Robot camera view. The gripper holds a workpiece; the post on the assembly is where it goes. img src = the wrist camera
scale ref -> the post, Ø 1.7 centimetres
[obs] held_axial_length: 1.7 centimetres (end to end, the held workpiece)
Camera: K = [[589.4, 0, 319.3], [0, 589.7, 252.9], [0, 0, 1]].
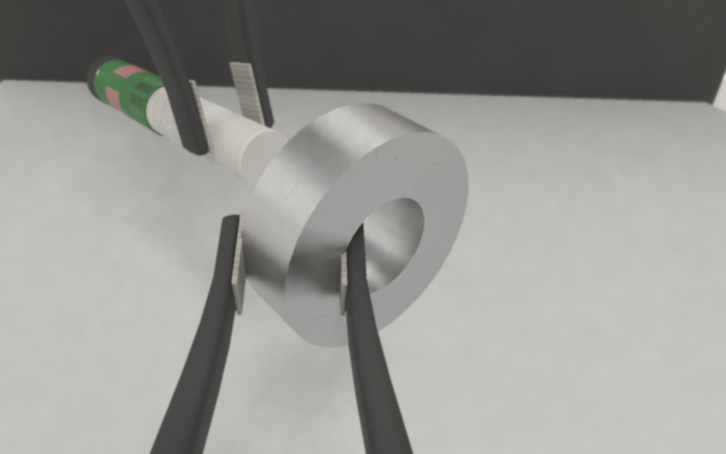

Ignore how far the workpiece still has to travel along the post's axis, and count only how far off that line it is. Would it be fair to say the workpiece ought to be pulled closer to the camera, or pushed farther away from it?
pushed
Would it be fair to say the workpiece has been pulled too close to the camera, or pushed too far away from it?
pulled
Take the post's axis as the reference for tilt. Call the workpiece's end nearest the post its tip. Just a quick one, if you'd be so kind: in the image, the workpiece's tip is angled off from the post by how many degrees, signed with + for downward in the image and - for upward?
-5.7°
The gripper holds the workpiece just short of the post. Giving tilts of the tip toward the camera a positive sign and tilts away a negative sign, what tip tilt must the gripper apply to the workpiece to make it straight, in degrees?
-4.4°
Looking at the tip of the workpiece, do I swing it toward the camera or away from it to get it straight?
Away
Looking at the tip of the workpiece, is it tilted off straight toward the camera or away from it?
Toward
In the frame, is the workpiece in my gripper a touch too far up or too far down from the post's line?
down
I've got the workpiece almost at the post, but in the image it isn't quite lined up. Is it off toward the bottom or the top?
bottom
